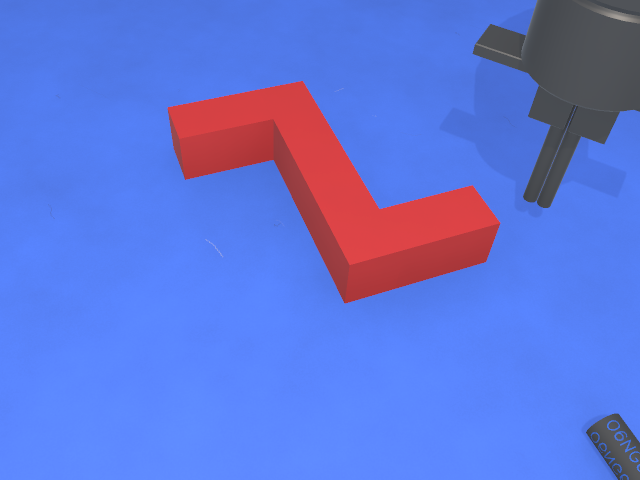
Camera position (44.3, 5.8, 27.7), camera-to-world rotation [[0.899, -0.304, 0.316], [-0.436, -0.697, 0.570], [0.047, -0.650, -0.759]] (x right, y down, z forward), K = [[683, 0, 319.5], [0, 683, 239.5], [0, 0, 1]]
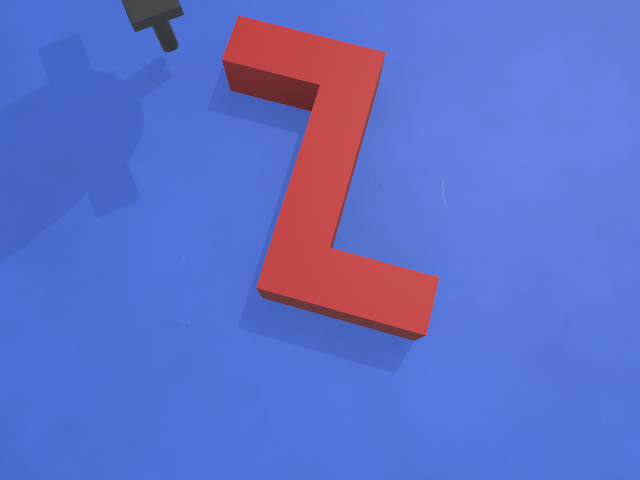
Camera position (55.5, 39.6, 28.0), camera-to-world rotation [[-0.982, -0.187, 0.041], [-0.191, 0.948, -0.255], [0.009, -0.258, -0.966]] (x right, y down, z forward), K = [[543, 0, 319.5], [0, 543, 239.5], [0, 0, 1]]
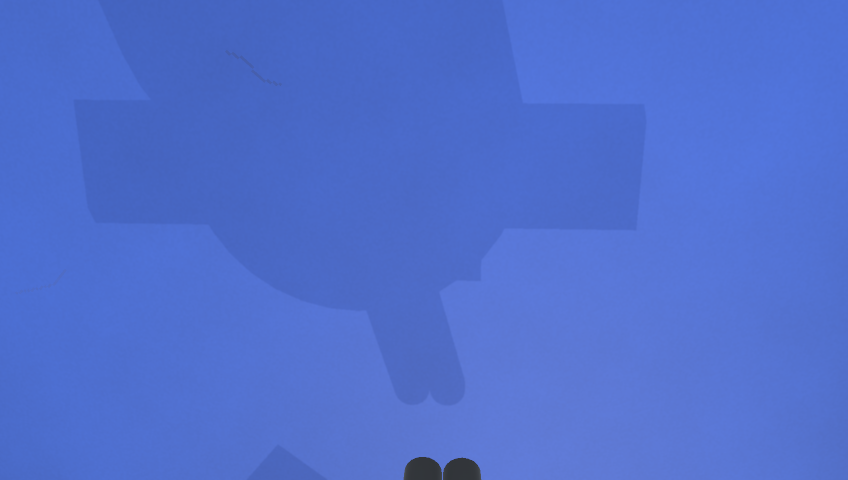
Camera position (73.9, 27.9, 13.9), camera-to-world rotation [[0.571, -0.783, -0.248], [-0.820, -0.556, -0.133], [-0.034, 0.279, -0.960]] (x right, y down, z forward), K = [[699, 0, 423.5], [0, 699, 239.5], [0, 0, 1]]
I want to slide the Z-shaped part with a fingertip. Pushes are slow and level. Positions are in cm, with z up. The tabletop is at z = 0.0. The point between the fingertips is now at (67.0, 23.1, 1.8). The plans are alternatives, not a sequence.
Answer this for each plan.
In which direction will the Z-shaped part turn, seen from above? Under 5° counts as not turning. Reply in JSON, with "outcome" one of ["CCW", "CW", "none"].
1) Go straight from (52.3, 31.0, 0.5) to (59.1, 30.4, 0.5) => {"outcome": "CW"}
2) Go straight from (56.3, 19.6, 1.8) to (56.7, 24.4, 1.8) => {"outcome": "none"}
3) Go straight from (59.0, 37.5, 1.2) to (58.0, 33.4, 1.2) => {"outcome": "none"}
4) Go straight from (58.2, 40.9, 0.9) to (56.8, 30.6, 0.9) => {"outcome": "none"}
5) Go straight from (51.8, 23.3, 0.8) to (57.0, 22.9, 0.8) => {"outcome": "CCW"}
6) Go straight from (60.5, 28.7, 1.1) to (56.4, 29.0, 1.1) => {"outcome": "none"}
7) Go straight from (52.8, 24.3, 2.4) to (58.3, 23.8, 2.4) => {"outcome": "CCW"}
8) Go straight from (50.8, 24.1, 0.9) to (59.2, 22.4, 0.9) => {"outcome": "CCW"}
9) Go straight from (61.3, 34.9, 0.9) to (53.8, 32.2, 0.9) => {"outcome": "CCW"}
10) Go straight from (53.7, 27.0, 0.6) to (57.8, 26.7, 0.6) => {"outcome": "CCW"}
